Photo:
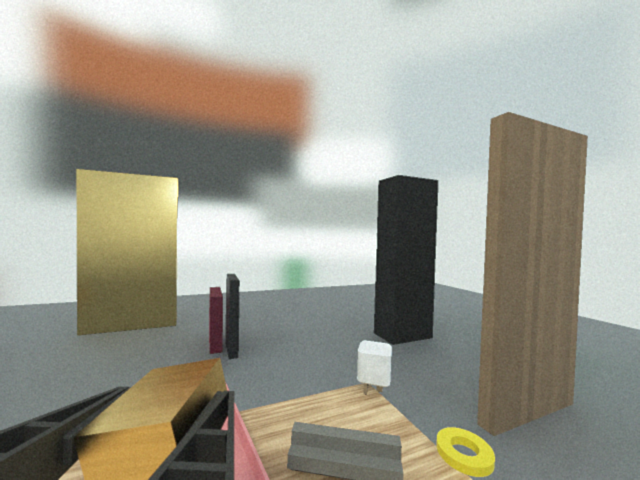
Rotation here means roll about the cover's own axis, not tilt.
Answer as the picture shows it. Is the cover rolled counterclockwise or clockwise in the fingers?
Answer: Counterclockwise
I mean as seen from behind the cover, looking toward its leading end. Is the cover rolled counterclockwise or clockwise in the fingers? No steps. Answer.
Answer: Counterclockwise
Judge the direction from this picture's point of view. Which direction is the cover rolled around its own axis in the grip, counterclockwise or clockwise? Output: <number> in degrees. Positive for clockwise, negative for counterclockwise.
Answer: -12
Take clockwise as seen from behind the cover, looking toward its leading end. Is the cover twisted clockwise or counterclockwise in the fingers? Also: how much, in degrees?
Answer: Counterclockwise, 12°
